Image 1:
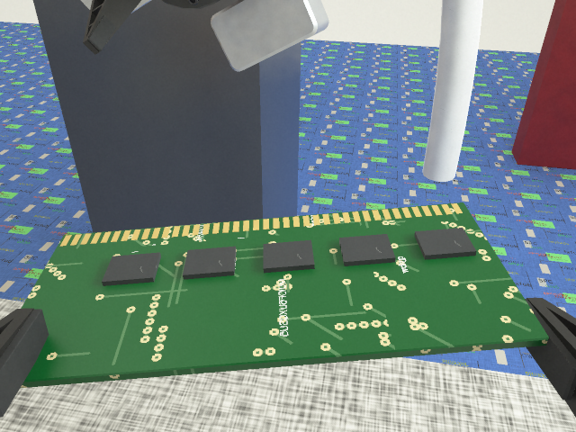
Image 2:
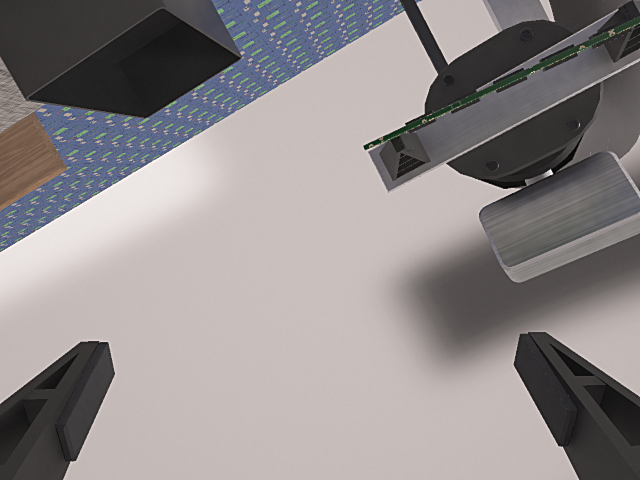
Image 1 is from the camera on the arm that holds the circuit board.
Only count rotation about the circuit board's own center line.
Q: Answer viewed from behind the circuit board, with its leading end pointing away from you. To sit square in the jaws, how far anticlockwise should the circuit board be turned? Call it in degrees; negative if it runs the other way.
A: -5
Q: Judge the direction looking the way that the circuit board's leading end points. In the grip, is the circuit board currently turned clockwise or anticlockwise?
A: anticlockwise
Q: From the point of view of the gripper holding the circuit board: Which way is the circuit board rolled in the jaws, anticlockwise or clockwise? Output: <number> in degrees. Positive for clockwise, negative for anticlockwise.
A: -5
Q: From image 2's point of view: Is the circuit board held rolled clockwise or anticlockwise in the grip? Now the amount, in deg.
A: 5° clockwise
